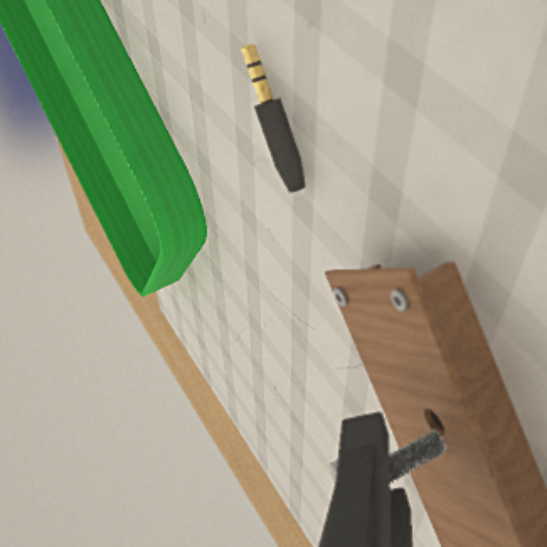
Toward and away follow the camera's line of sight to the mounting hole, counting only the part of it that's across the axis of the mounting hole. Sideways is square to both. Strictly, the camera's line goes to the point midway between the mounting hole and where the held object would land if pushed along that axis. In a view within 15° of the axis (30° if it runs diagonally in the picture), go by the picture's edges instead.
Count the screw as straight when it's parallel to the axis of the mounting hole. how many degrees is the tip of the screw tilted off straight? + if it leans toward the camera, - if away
+7°
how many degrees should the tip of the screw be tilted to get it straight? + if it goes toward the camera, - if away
-7°
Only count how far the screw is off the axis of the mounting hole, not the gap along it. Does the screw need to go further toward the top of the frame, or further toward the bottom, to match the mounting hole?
Further toward the top
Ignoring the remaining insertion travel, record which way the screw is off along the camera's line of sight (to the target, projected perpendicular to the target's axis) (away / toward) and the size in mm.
Toward, 2 mm
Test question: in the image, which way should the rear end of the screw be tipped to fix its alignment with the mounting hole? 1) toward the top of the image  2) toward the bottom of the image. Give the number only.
2
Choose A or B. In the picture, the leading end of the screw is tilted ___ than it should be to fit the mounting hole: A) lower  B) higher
A
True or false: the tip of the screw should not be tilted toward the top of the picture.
False
